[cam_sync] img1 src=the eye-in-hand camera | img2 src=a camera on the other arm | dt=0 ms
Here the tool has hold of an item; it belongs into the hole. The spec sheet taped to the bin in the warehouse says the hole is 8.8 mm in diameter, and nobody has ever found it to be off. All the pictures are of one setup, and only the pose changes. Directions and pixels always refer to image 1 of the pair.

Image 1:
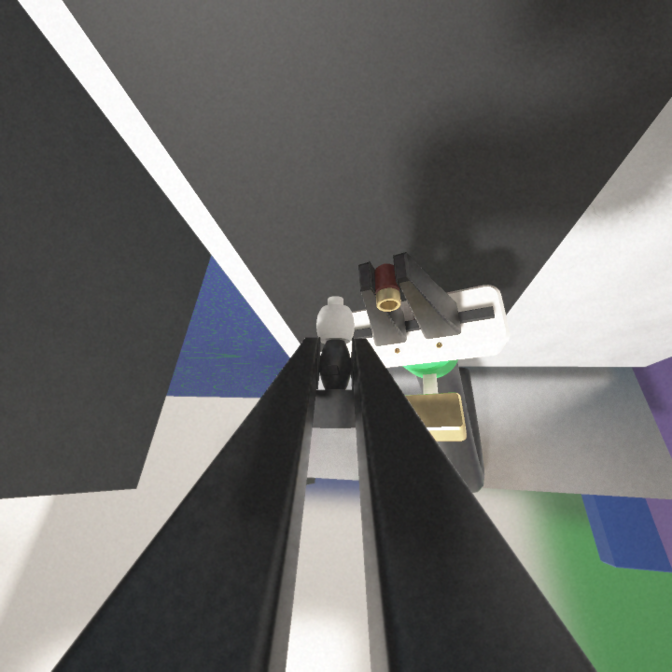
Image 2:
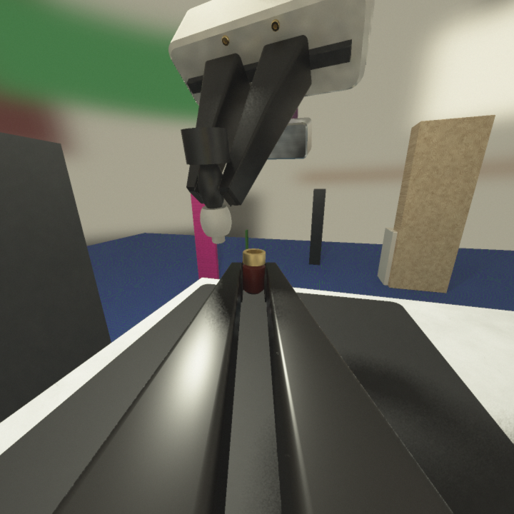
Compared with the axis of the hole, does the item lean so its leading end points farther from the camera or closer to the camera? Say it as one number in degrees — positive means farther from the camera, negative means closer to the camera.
-10
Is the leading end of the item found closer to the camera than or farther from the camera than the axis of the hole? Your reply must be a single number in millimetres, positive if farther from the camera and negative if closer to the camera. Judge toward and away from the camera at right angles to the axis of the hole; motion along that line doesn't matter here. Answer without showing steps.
-10
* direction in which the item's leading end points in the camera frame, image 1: [0.00, -0.96, 0.27]

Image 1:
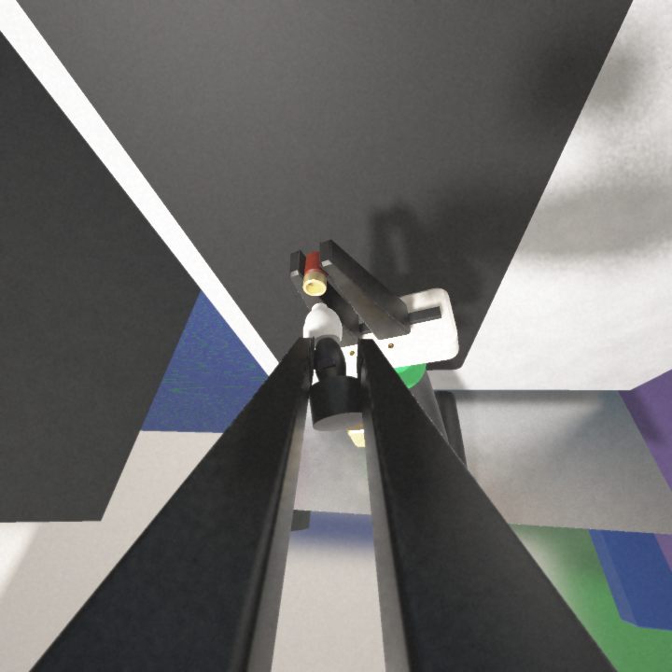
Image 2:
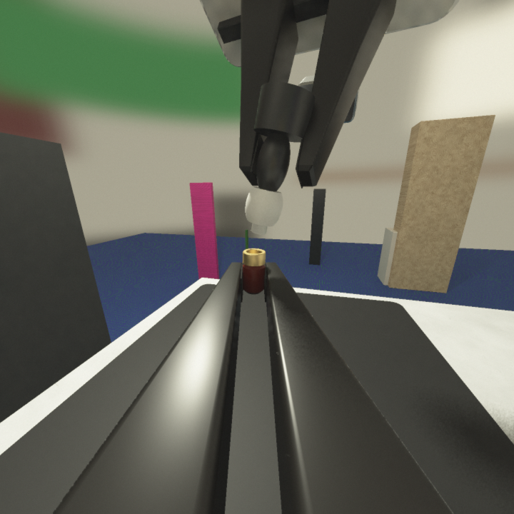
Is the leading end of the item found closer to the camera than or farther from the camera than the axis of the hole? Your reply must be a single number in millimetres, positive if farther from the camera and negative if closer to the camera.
2
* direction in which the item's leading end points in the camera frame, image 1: [-0.18, -0.82, 0.54]

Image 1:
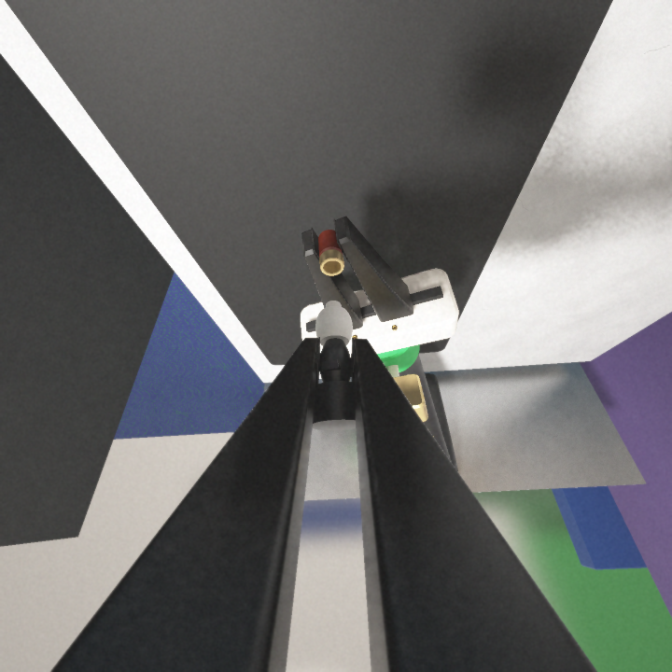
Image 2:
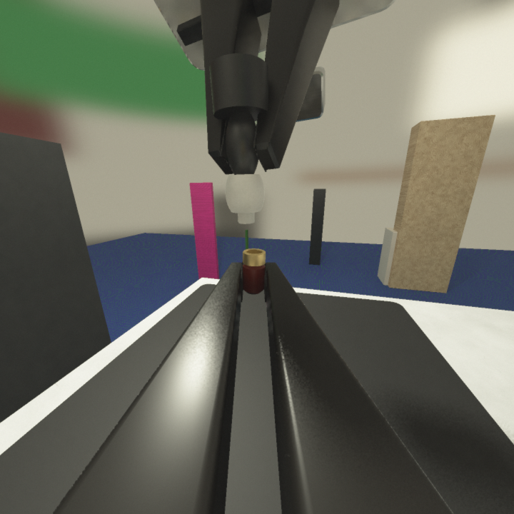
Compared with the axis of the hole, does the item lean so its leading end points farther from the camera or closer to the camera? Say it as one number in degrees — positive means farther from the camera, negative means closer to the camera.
-3
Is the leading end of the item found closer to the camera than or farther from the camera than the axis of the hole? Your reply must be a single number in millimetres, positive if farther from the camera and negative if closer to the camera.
9
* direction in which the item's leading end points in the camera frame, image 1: [-0.04, -0.88, 0.48]
